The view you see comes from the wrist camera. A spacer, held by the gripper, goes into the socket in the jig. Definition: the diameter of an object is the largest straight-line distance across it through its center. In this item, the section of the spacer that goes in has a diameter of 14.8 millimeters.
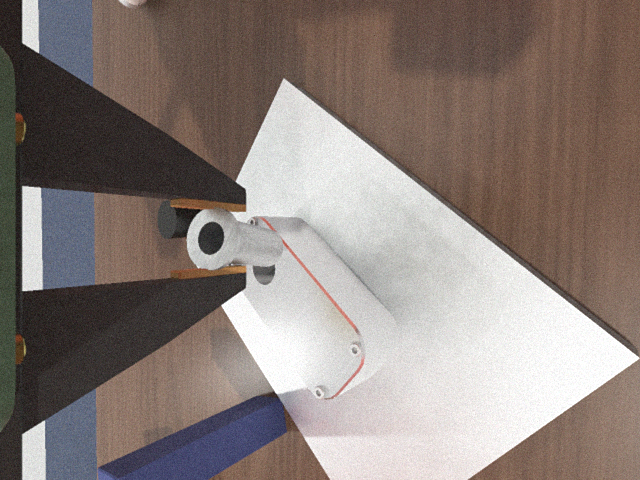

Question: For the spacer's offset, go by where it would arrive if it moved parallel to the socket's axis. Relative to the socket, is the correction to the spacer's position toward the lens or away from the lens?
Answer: Away from the lens
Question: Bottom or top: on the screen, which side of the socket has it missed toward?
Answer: top
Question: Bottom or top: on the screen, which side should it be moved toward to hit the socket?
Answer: bottom
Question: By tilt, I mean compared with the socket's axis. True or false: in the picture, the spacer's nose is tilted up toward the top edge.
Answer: False
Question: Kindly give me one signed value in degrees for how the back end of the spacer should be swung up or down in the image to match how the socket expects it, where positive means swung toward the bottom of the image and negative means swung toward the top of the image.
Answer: +6°
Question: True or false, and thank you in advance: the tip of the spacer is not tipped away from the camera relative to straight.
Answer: False
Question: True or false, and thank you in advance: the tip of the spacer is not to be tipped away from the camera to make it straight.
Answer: True
